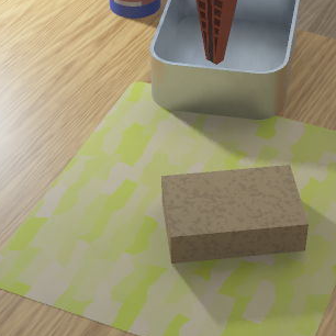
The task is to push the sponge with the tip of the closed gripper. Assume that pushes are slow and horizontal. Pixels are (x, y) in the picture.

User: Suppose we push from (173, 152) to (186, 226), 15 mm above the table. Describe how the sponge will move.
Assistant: It slides, and turns counterclockwise by about 35° (seen from above).
